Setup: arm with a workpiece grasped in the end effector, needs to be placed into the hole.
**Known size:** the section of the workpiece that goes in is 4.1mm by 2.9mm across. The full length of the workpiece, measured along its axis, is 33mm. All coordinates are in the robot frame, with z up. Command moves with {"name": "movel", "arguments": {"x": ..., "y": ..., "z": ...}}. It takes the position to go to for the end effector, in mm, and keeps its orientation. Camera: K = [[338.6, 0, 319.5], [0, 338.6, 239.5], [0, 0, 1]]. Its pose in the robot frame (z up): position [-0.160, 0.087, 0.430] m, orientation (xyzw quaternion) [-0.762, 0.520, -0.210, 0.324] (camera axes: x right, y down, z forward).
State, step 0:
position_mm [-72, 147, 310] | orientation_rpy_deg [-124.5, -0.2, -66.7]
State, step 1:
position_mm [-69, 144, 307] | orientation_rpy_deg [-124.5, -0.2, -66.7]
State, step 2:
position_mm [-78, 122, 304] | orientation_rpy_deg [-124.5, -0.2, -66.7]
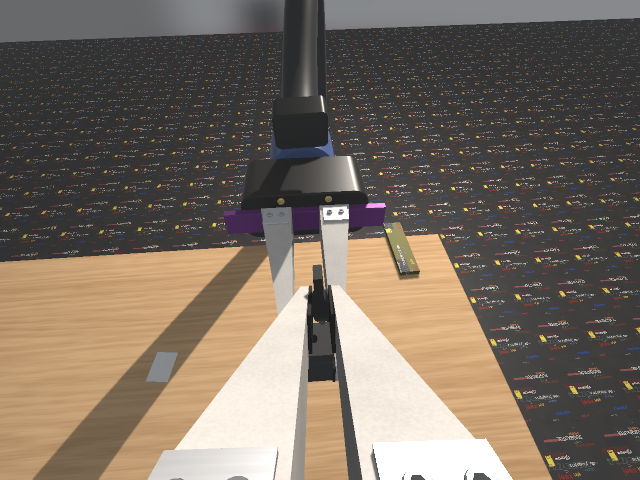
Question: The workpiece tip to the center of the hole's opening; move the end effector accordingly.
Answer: {"name": "movel", "arguments": {"x": -81, "y": 126, "z": 293}}
